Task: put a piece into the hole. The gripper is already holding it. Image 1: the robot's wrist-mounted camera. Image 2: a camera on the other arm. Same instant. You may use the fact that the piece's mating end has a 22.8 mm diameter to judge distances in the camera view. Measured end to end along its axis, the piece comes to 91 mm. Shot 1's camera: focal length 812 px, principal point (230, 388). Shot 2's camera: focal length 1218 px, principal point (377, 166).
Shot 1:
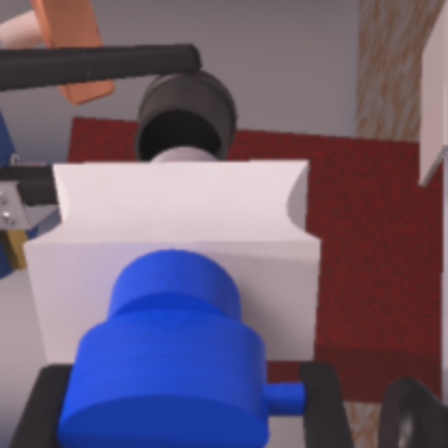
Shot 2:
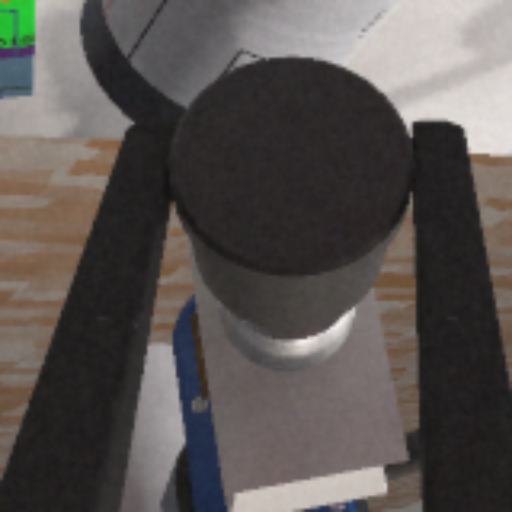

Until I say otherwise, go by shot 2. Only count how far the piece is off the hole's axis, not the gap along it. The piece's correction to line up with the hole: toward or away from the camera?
Toward
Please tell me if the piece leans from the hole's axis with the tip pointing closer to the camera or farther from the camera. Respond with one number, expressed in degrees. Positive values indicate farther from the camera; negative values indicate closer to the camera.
-3
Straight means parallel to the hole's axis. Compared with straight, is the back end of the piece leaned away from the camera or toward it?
Away from the camera
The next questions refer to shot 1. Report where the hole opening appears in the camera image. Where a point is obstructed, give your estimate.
(180, 150)
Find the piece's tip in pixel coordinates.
(186, 187)
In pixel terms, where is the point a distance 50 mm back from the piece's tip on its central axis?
(176, 300)
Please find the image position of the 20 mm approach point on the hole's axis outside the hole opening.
(172, 183)
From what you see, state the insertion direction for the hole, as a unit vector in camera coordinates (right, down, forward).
[0.06, -0.65, 0.76]
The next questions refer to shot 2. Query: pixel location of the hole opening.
(290, 237)
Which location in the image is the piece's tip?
(289, 272)
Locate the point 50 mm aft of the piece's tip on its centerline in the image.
(283, 354)
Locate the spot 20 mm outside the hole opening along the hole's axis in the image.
(288, 289)
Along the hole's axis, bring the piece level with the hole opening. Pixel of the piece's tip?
(291, 209)
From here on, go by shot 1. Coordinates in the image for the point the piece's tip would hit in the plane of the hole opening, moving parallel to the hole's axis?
(195, 147)
